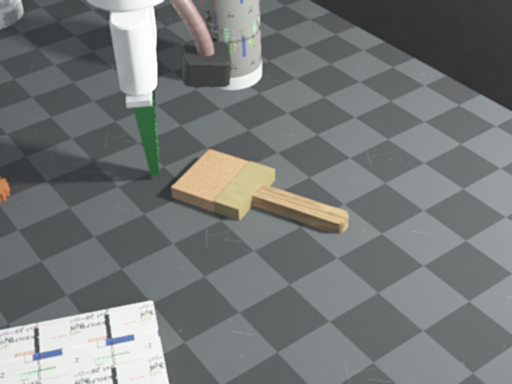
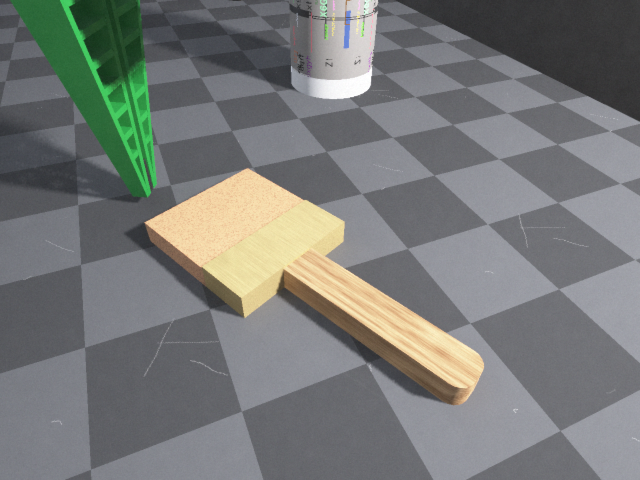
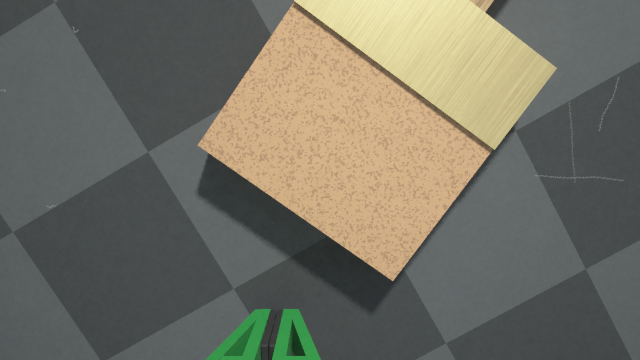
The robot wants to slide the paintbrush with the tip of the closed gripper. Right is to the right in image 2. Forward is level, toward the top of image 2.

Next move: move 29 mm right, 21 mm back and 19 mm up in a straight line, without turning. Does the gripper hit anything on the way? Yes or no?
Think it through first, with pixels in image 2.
Path of the gripper's tip: (145, 189) to (181, 185)
Height above the table: 6 mm to 25 mm
Nothing is in the way.
Answer: No
